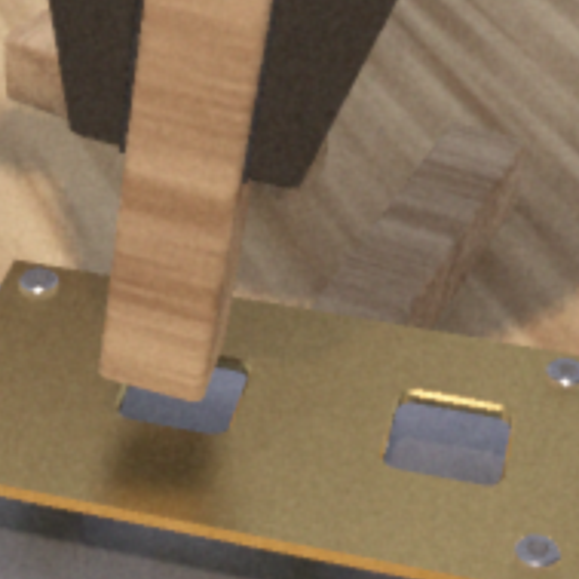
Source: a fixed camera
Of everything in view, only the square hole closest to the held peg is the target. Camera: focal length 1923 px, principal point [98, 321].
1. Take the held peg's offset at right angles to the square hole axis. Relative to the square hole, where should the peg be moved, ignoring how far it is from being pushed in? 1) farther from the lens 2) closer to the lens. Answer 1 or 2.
1
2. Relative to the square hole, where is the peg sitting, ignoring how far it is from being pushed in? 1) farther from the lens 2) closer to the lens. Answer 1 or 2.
2
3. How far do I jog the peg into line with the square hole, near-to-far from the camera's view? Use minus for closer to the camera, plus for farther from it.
+4.6 mm
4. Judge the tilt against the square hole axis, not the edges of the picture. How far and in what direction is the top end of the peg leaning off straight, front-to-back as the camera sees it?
3° toward the camera
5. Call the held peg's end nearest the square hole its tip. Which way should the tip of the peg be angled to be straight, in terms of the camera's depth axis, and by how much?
Toward the camera, 3°
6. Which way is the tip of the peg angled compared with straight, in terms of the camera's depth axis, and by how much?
Away from the camera, 3°
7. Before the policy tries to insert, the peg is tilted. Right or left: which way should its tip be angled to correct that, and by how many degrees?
Right, 6 degrees
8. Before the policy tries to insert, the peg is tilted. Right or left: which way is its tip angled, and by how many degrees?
Left, 6 degrees
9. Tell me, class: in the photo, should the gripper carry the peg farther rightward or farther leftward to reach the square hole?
It should carry it farther rightward.
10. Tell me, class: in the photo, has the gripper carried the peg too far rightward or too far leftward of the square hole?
It has carried it too far leftward.
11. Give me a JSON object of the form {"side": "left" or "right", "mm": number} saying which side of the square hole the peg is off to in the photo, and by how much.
{"side": "left", "mm": 2.8}
